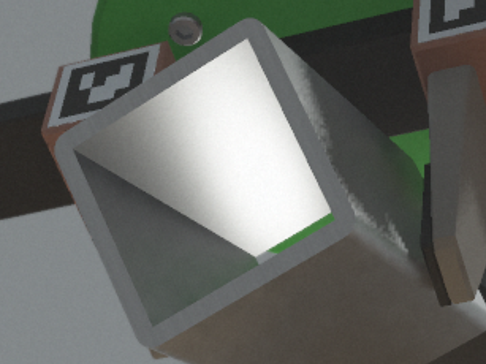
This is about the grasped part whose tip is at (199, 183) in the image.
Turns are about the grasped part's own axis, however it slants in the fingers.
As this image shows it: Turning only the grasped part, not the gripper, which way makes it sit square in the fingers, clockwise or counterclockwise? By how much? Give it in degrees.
18.5° clockwise
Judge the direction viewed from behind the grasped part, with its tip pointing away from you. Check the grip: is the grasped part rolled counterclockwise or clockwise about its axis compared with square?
Clockwise
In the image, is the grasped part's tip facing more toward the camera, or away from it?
Toward
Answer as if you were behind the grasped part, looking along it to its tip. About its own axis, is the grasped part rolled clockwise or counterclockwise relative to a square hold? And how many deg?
18.5° clockwise
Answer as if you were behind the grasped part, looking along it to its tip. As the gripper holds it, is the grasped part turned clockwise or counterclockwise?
Clockwise
